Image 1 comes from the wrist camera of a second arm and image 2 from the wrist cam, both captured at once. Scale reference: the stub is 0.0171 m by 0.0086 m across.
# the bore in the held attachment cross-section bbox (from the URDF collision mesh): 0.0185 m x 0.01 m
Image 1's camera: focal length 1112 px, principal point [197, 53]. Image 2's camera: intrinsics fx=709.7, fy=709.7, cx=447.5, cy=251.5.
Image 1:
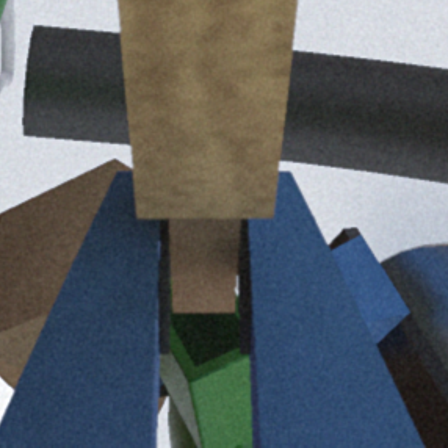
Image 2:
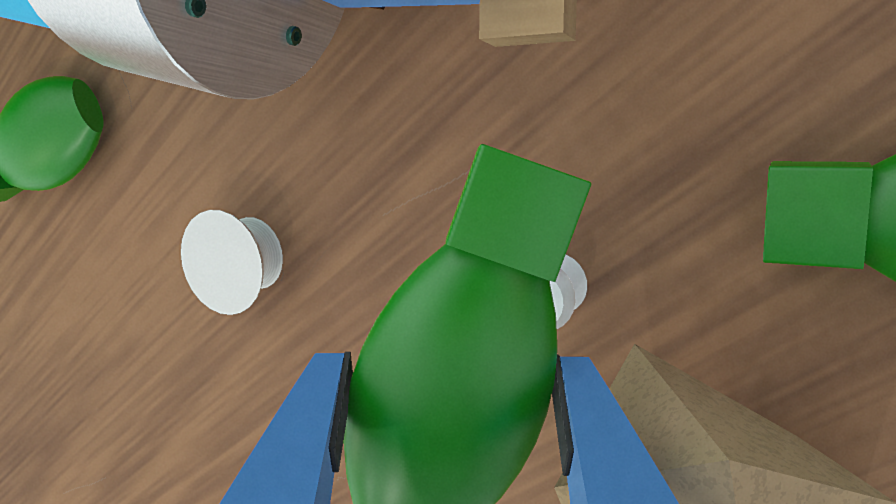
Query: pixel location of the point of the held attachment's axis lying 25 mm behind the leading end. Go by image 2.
[491, 280]
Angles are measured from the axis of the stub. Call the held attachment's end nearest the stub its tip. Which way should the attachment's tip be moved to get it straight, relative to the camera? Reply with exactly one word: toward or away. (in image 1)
toward
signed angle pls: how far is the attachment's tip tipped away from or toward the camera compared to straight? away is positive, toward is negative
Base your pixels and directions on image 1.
+17.0°
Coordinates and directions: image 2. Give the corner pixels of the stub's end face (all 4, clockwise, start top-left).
[479, 39], [563, 32], [575, 40], [495, 46]
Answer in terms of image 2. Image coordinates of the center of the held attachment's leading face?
[533, 163]
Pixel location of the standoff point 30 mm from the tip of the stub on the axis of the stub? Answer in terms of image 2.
[523, 192]
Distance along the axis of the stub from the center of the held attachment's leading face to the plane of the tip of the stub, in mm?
24 mm
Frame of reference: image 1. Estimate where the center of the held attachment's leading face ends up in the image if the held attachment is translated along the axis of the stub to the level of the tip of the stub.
[200, 246]
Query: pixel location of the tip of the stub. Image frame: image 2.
[527, 39]
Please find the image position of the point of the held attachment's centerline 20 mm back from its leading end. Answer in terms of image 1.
[215, 390]
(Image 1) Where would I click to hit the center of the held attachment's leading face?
[200, 314]
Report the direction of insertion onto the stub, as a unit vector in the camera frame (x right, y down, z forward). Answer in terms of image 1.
[0.00, -0.60, -0.80]
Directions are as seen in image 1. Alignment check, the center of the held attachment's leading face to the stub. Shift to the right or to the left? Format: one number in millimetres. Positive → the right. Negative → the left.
0
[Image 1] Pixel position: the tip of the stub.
[203, 256]
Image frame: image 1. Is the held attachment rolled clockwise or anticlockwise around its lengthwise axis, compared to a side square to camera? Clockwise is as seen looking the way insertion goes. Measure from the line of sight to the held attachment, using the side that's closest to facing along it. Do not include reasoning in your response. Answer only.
Clockwise
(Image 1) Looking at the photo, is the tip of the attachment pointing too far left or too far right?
It's pointing too far left.
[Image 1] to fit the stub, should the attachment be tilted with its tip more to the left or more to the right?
right
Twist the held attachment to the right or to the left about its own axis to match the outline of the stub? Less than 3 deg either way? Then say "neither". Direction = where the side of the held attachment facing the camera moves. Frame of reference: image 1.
Left
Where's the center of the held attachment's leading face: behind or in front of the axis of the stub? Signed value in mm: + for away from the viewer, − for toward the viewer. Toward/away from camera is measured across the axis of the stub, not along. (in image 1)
2
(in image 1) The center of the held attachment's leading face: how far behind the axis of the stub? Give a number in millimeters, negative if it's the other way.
2
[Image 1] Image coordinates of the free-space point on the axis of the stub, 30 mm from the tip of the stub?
[202, 337]
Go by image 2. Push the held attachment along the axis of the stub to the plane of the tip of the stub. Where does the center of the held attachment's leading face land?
[536, 39]
